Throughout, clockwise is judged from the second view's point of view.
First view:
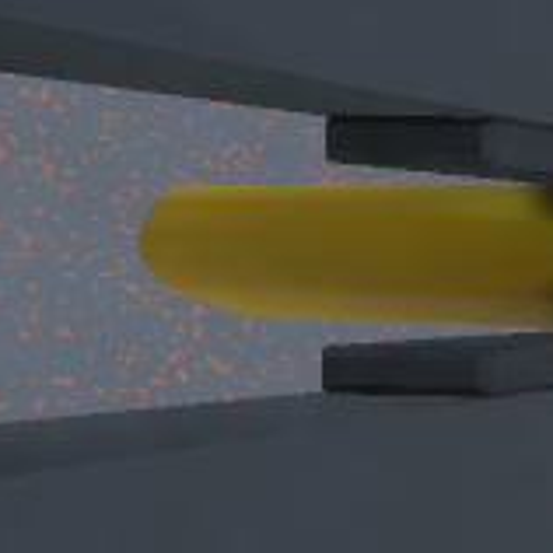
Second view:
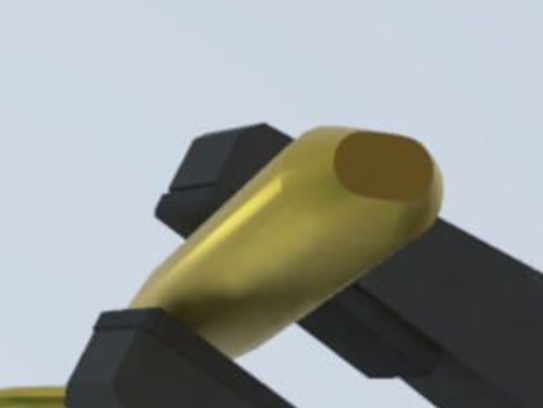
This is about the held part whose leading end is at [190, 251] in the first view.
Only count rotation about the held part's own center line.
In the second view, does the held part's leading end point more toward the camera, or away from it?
Toward
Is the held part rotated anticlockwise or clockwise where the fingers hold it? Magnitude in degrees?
22.5 degrees anticlockwise
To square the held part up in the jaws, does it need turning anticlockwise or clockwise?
Clockwise
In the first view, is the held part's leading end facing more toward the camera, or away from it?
Away
